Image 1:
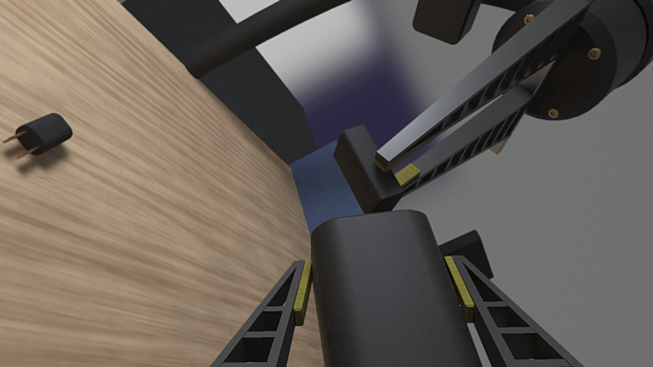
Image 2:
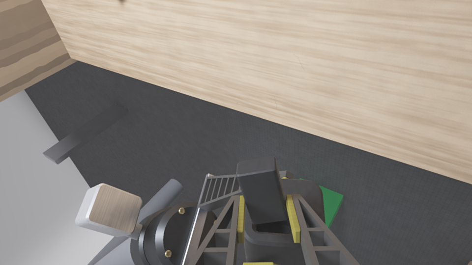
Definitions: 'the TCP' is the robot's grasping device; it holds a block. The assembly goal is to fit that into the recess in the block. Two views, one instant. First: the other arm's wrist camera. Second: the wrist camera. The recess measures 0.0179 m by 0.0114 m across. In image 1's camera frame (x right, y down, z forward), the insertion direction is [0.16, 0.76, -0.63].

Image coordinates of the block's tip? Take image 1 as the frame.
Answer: [386, 207]
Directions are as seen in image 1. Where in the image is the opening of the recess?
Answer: [385, 235]
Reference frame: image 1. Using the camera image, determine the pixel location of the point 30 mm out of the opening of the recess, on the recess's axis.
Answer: [365, 165]
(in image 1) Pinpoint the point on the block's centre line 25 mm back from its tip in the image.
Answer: [352, 147]
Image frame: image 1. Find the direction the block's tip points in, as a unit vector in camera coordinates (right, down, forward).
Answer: [0.42, 0.82, -0.38]
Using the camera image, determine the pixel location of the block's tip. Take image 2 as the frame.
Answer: [270, 214]
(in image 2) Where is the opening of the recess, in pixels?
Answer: [274, 220]
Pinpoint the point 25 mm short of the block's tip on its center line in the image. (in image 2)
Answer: [257, 171]
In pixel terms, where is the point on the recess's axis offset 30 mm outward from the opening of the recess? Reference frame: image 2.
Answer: [275, 186]
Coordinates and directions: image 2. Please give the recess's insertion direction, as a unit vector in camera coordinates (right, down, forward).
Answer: [0.07, 0.67, 0.74]
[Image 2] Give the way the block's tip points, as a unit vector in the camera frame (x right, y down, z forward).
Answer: [0.26, 0.84, 0.47]
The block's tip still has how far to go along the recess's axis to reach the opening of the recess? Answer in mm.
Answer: 9.3 mm
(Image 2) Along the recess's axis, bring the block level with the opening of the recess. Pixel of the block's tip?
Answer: [269, 224]
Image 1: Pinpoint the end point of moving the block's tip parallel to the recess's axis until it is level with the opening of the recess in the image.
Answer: [393, 231]
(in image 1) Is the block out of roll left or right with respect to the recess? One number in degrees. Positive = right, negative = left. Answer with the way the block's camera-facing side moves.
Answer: 5
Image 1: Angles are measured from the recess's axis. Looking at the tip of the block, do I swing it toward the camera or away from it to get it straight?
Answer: Toward
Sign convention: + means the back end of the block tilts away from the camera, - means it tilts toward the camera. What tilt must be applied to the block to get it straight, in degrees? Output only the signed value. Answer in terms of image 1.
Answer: +17
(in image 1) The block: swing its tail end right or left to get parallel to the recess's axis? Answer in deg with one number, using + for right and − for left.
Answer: 12
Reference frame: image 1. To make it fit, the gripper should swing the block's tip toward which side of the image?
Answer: Left
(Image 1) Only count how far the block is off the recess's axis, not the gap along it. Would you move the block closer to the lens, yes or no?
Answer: No
